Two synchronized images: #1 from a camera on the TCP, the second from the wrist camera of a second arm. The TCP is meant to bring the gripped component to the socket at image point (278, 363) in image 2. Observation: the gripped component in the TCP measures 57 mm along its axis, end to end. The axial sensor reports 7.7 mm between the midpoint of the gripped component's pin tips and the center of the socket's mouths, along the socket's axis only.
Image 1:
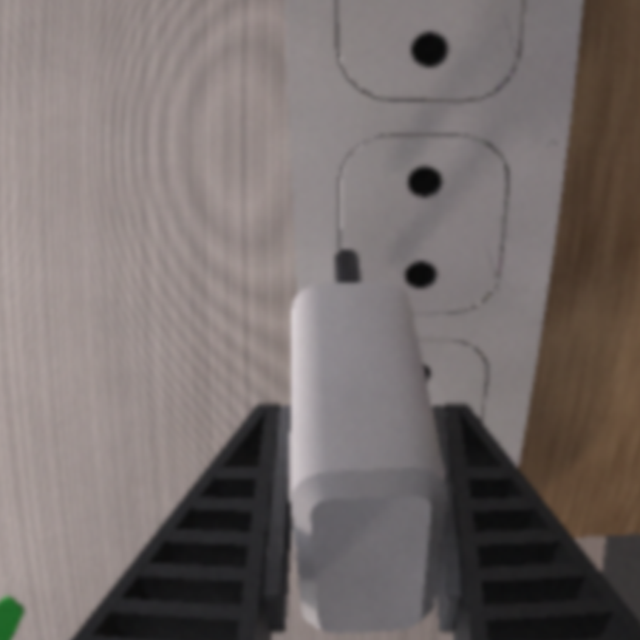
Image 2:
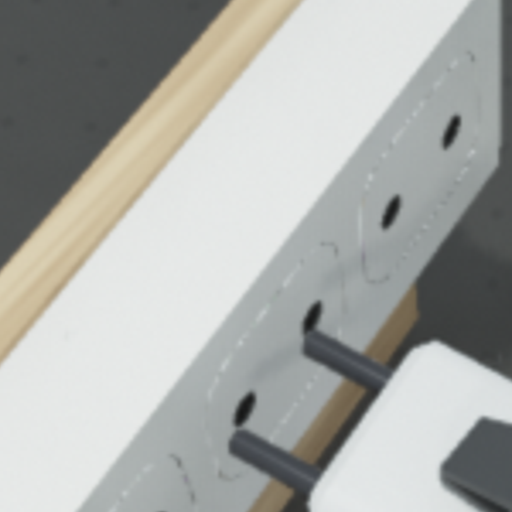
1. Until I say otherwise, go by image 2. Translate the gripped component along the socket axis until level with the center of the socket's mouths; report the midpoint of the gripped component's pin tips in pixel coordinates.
(226, 366)
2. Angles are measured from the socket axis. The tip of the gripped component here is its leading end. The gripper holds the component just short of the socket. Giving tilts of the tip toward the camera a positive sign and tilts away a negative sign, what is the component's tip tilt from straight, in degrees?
+3°
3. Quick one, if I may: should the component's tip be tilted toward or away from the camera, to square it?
Away
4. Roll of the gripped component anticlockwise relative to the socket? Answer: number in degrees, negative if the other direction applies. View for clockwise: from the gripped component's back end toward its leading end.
0
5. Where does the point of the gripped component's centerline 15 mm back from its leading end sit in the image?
(361, 438)
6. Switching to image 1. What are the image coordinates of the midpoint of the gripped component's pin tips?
(347, 304)
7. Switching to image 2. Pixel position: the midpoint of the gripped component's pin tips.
(271, 389)
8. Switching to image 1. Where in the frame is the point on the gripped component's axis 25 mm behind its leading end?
(355, 398)
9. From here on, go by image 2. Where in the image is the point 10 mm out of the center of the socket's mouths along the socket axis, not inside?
(333, 391)
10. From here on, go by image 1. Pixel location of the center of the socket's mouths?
(422, 230)
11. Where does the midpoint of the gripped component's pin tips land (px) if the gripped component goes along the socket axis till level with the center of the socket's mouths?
(347, 280)
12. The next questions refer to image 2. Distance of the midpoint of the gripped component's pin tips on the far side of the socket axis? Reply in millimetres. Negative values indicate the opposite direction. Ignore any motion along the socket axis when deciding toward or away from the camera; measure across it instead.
-16.7
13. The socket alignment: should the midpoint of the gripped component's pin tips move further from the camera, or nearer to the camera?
Further
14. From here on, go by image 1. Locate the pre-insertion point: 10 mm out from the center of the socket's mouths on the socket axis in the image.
(426, 259)
